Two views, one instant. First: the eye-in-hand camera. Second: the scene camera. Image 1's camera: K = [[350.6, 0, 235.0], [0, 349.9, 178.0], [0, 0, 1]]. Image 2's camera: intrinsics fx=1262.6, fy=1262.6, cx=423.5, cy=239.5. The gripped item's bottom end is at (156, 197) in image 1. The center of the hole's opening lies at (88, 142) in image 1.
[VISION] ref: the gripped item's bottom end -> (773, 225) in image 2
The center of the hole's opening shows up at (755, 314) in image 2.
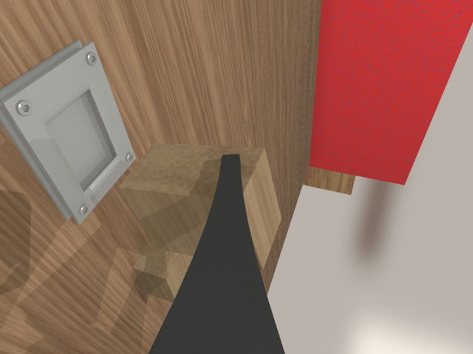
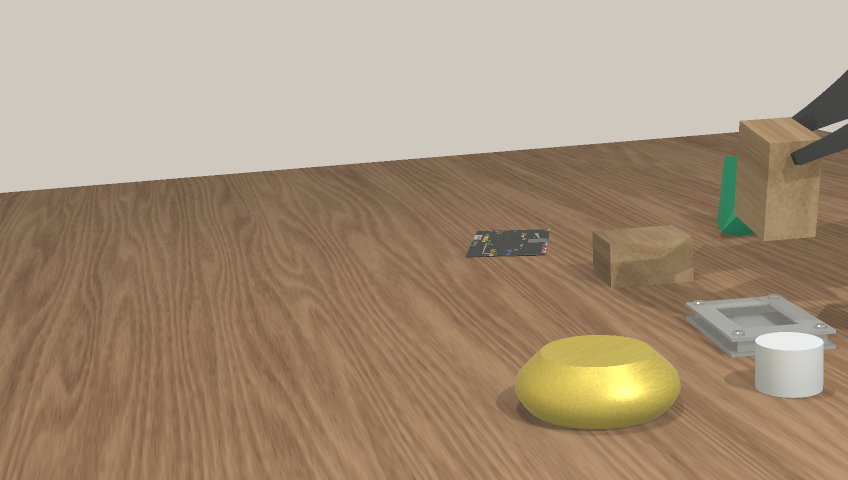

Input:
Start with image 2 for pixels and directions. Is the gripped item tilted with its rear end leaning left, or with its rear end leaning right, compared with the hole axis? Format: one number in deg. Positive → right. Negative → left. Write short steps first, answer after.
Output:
Leading end at (773, 225)
50 mm back along its center line: (780, 131)
If it were straight, that would be at (773, 128)
The difference has a component of 6.3 px right
At about 2.07 px/mm, that's 6.3 / 2.07 = 3.0 mm
Its rear end leans asin(3.0 / 50) = 3° that way, so its leading end points left
=> 3
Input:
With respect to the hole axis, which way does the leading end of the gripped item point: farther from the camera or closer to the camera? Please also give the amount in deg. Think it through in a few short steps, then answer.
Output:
If it were straight, the gripped item would be seen about 79° from end-on
It's seen about 69° from end-on
Its rear end leans 79 - 69 = 10° closer to the camera, so its leading end points farther from the camera
=> farther, 10°
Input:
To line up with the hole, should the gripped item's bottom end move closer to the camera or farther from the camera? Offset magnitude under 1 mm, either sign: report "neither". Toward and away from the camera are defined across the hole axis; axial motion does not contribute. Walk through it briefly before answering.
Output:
Image 2: leading end at (773, 225), hole at (755, 314)
Image 1: leading end at (156, 197), hole at (88, 142)
Let g be the gap along the axis, d the offset away from image 2's camera, and s the offset to the right in image 2
s ≈ 9.0 mm
In image 2 it looks 45.8 mm out along the axis: 0.97 g + 0.26 d = 45.8
In image 1 it looks 17.5 mm across the axis (down is positive): 0.9 d + 0.44 s = 17.5
Solving: g = 43.2 mm, d = 15.0 mm
=> closer
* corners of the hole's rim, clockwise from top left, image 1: (47, 124), (90, 88), (118, 156), (85, 192)
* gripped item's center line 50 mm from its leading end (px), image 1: (261, 211)
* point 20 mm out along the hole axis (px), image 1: (122, 149)
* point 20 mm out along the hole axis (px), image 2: (755, 276)
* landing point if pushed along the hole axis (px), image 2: (773, 306)
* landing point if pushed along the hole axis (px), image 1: (78, 177)
